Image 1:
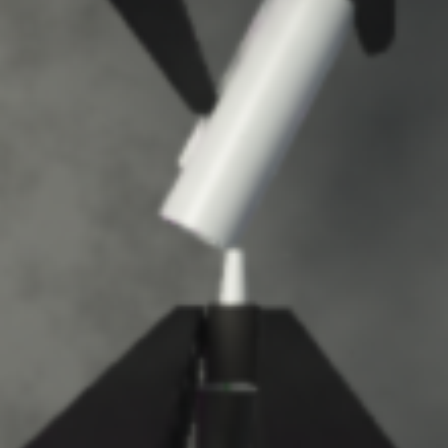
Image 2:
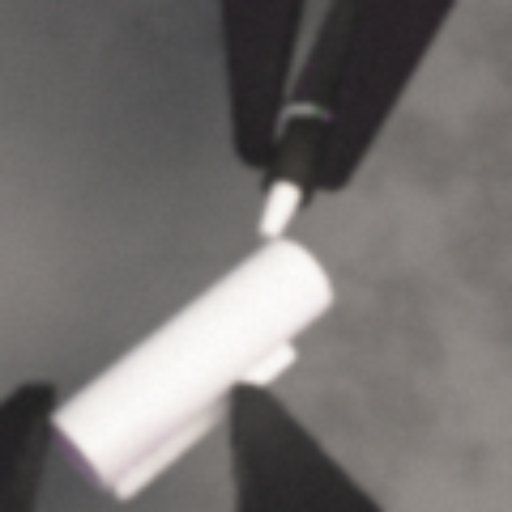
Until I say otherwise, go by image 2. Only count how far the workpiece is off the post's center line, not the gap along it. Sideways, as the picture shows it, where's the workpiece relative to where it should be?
Too far right
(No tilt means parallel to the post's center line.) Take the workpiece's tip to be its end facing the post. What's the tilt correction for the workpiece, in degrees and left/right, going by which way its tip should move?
26° left
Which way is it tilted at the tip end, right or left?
right
